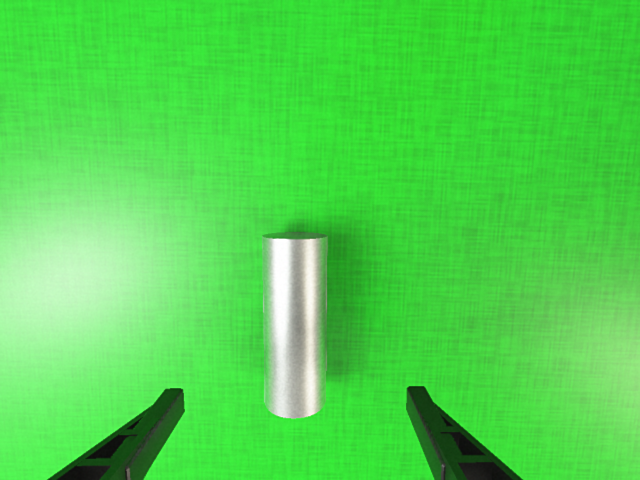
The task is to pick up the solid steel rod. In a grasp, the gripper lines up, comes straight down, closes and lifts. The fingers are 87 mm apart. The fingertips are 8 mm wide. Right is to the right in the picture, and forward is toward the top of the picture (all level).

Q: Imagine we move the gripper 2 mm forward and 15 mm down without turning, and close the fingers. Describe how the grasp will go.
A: It slips out of the fingers as they lift.
